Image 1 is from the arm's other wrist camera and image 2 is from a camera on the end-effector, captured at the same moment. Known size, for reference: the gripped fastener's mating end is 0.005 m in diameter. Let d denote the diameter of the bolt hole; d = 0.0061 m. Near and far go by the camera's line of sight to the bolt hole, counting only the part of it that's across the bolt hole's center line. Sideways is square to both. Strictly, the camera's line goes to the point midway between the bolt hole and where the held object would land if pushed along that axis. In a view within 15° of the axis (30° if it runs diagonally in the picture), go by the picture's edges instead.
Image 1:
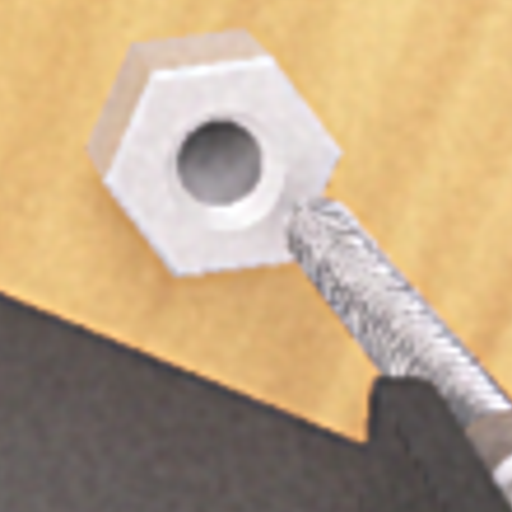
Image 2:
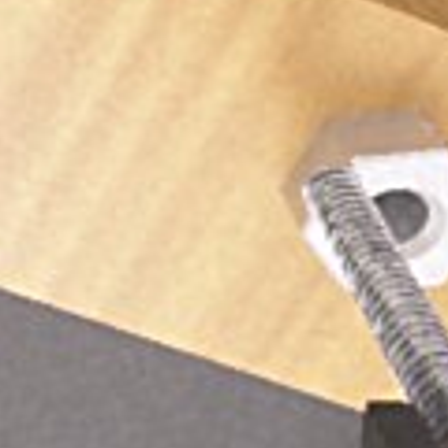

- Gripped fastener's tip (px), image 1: [317, 231]
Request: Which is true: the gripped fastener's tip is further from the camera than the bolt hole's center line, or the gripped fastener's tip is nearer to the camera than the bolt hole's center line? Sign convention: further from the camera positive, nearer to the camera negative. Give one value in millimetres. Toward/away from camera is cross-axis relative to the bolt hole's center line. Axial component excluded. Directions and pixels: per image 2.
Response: -7
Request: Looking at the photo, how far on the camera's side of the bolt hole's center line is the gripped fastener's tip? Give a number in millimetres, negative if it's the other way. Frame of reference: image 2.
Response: 7
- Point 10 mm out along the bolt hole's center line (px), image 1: [275, 238]
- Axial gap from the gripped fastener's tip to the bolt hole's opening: 0 mm
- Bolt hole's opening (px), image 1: [225, 170]
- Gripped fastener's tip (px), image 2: [331, 186]
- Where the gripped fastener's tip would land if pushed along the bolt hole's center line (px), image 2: [330, 185]
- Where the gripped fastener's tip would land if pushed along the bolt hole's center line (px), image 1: [317, 230]
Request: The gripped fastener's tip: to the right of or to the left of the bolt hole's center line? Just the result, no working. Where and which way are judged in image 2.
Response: Left
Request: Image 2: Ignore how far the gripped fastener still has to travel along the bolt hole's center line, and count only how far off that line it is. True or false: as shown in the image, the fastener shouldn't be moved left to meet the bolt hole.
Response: True
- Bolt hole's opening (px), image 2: [398, 225]
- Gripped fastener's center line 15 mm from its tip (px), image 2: [403, 320]
